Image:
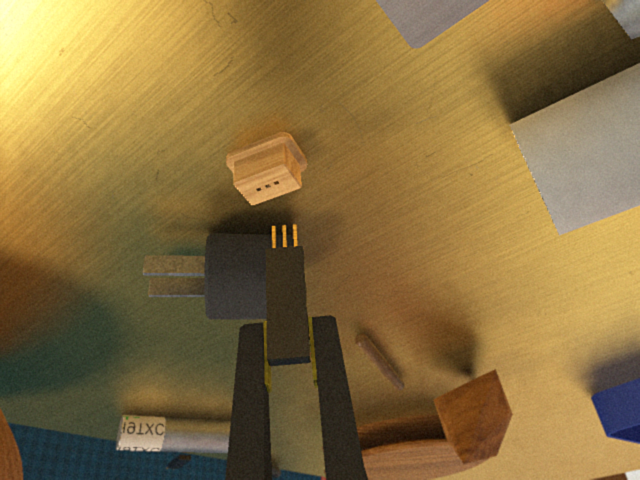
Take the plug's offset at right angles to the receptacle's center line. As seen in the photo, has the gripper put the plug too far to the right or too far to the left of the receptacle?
It has put it too far to the right.
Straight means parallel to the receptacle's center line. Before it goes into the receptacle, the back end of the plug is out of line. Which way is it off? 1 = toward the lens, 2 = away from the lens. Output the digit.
2
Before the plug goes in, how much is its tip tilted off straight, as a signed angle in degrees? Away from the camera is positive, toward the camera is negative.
-2.7°
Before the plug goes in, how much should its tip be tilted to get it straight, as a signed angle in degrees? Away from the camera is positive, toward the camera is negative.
+2.7°
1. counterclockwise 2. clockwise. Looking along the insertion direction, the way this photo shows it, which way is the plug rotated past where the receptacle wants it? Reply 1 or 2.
2
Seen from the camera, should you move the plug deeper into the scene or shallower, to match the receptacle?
Deeper
